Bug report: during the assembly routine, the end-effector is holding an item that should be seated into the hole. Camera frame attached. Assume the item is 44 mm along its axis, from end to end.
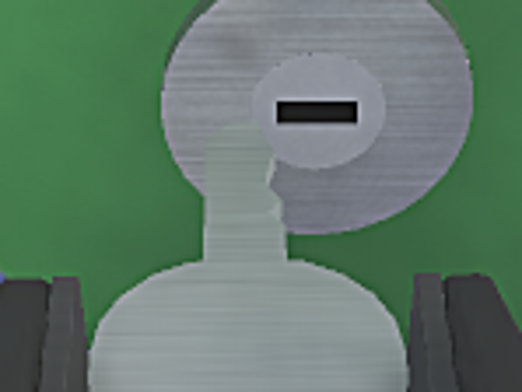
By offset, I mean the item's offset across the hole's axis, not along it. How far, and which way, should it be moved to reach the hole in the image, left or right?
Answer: 7 mm right

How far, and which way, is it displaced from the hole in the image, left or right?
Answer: 7 mm left

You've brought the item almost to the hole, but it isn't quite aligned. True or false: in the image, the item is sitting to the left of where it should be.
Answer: True

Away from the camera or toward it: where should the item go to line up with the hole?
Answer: Away from it

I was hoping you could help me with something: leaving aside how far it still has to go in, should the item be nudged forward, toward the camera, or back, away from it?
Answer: back
